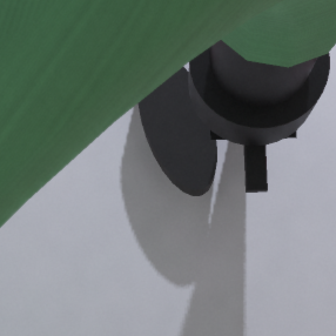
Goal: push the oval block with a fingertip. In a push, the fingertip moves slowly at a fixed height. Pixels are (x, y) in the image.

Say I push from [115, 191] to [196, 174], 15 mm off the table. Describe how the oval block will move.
It slides, and turns counterclockwise by about 25° (seen from above).

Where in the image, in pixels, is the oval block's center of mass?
[176, 123]
